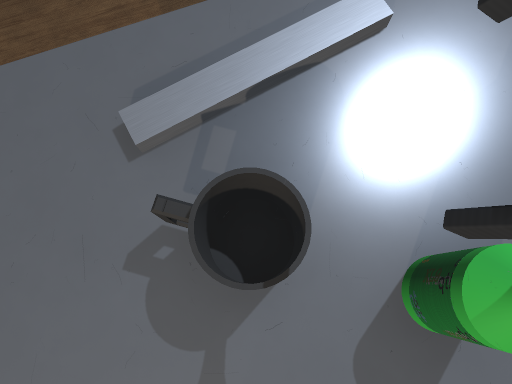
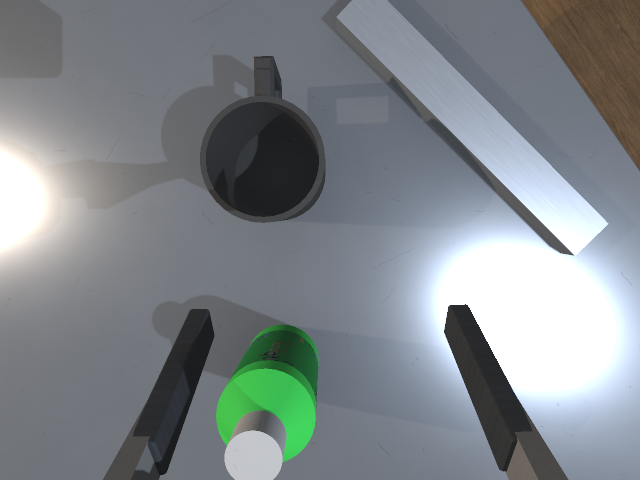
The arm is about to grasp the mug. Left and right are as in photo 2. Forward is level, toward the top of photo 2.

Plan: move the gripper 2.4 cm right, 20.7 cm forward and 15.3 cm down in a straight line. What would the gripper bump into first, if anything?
Nothing
